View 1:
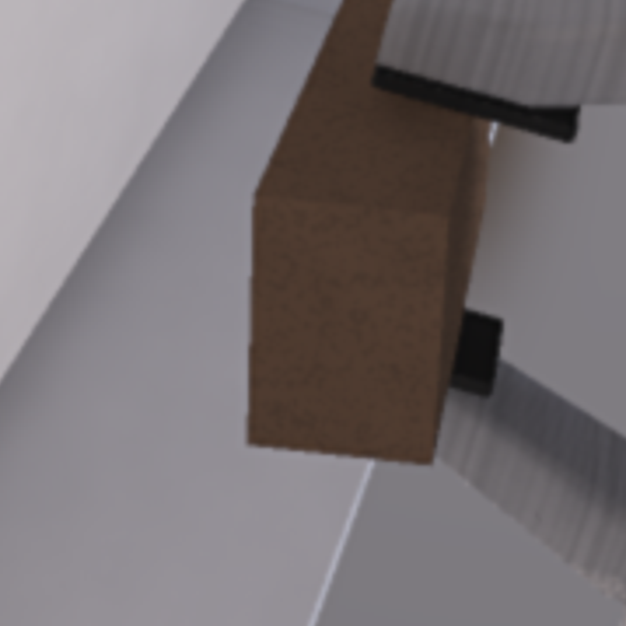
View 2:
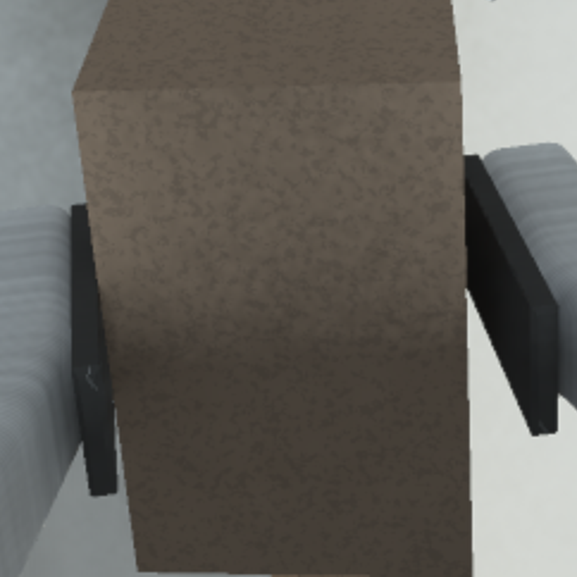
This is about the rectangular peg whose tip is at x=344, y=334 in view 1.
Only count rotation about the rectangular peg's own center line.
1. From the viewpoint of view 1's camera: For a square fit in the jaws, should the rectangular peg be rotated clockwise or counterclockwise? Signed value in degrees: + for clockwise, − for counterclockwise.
+11.5
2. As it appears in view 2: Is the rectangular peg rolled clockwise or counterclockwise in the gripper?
Clockwise
